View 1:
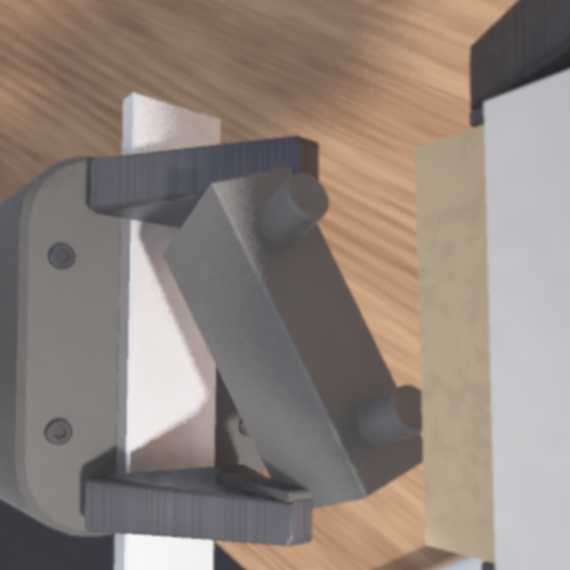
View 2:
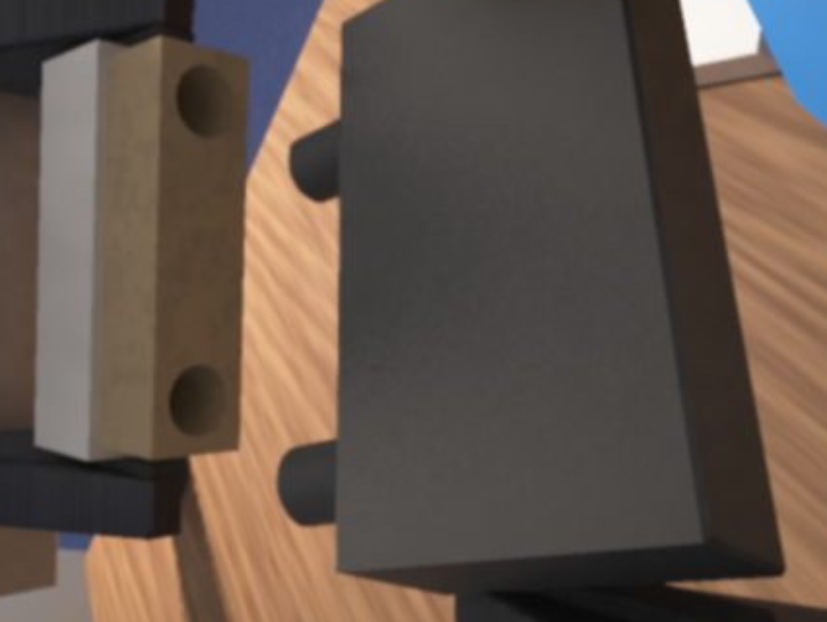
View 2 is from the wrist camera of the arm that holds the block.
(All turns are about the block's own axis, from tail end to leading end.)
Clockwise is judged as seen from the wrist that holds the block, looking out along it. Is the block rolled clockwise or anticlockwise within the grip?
clockwise
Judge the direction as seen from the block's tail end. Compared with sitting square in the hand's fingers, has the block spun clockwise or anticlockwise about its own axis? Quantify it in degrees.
clockwise, 23 deg
